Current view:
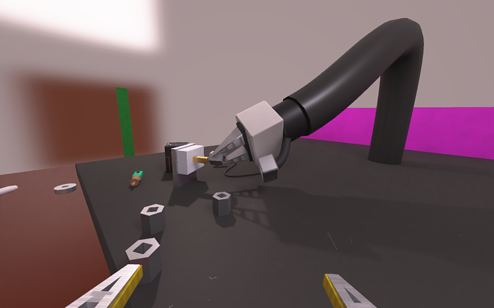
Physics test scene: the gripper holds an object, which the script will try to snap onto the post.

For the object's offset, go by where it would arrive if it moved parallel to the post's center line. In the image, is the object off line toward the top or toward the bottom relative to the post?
Toward the top

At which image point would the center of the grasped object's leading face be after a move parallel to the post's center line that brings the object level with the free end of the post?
[208, 157]

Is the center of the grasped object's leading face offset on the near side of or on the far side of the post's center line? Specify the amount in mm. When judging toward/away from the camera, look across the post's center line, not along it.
Hard to tell from this view: somewhere between 9.0 mm to the near side and 7.0 mm to the far side. A closer look or another angle would help.

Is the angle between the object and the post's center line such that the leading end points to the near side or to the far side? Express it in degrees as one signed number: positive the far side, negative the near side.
1

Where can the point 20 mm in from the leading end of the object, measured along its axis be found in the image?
[222, 158]

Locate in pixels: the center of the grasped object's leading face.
[211, 157]

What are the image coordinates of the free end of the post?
[207, 160]

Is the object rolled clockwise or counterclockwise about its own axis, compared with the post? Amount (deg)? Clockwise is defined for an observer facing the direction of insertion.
Hard to tell from this view: somewhere between 51° clockwise and 15° clockwise. A closer look or another angle would help.

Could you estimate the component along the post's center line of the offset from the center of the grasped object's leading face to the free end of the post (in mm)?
5.9 mm
